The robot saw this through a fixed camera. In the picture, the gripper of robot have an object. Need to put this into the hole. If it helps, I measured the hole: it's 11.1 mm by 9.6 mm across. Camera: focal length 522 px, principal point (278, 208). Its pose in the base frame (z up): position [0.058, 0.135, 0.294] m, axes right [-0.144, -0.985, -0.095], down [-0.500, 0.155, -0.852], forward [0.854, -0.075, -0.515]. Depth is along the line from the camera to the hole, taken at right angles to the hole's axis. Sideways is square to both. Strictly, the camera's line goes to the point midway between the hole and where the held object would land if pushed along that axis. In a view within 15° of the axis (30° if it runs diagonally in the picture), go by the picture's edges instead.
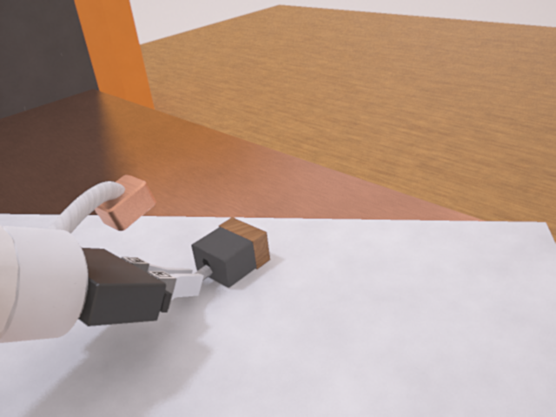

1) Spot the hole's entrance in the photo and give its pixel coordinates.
(206, 263)
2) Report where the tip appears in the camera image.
(208, 270)
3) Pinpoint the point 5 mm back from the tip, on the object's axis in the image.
(204, 273)
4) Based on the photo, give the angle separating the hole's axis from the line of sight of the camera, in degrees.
63
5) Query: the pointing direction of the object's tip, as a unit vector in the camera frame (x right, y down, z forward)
[0.67, -0.47, 0.58]
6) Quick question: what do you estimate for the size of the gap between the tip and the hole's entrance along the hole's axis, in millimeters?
3
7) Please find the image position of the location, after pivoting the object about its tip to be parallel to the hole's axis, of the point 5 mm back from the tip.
(204, 272)
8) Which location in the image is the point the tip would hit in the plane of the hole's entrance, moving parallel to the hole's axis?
(211, 268)
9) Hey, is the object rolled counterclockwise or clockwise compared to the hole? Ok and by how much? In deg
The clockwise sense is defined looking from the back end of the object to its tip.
Unclear from this view: probably between 36° clockwise and 5° counterclockwise. A closer look or another angle would help.
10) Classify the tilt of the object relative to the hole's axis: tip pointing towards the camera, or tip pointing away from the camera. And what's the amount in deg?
2° towards
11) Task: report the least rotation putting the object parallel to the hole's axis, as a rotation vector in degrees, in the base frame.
[1, 1, 0]
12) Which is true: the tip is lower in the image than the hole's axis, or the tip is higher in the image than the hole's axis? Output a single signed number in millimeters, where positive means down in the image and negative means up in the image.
6
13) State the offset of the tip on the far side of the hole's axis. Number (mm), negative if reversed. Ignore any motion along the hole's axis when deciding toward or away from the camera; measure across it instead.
-3
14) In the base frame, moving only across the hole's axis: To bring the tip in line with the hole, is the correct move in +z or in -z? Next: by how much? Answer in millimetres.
2 mm +z
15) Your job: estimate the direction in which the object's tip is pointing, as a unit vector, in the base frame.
[0.63, -0.77, 0.03]
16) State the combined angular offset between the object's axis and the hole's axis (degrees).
2
